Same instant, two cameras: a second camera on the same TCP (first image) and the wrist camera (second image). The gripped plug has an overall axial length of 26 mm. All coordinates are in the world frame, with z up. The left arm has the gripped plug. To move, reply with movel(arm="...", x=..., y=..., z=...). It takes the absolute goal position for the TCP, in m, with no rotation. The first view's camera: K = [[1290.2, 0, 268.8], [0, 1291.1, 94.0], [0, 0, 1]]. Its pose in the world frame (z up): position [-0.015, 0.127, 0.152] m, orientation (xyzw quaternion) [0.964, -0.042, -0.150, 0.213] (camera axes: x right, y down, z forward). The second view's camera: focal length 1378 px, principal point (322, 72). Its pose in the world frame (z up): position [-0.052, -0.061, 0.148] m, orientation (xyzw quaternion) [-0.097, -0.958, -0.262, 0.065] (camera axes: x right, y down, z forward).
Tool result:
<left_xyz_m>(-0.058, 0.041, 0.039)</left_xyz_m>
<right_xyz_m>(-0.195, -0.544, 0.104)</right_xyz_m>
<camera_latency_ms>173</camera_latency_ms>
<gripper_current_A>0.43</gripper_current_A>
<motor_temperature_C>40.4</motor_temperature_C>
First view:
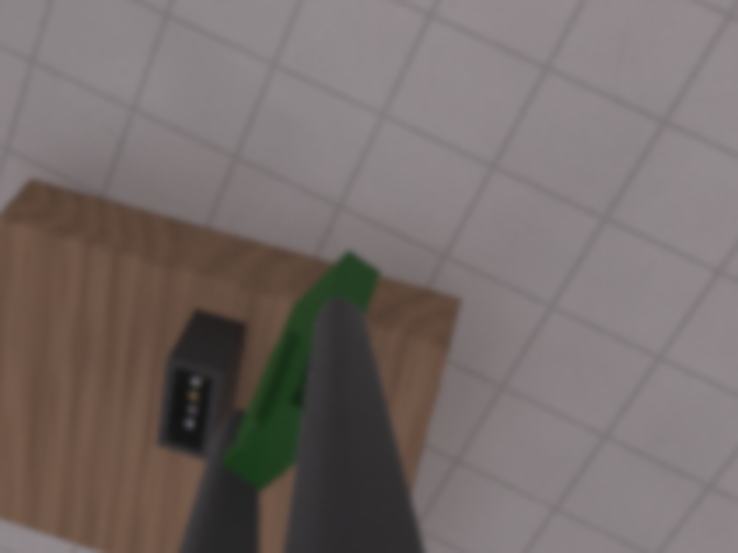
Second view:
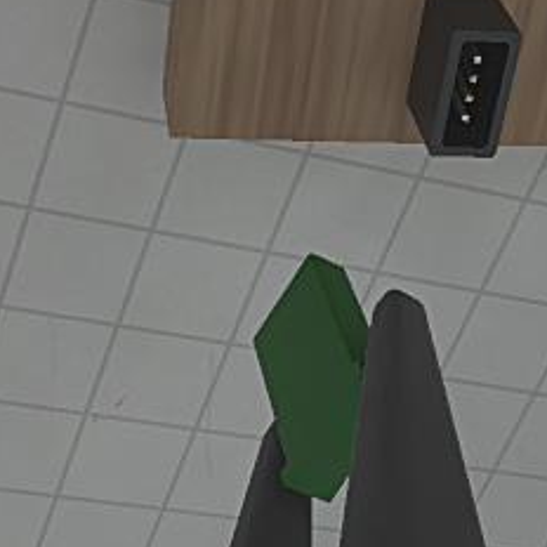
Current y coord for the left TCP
0.041 m
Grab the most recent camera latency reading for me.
173 ms
